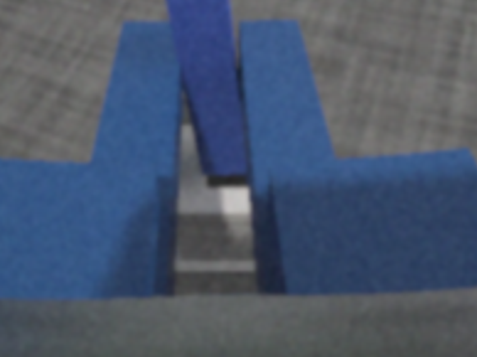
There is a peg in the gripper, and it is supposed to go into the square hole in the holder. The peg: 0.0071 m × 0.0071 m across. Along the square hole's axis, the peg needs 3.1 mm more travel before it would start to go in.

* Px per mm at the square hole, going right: 6.3
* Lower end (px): (224, 155)
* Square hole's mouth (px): (228, 167)

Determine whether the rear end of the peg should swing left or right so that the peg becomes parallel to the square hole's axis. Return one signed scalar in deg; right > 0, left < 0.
+3

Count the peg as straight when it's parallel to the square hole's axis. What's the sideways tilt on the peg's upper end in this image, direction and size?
Left, 3°

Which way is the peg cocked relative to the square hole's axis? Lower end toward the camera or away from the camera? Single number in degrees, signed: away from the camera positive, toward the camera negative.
+1
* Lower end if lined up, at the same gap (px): (228, 157)
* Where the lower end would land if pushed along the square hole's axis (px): (224, 165)
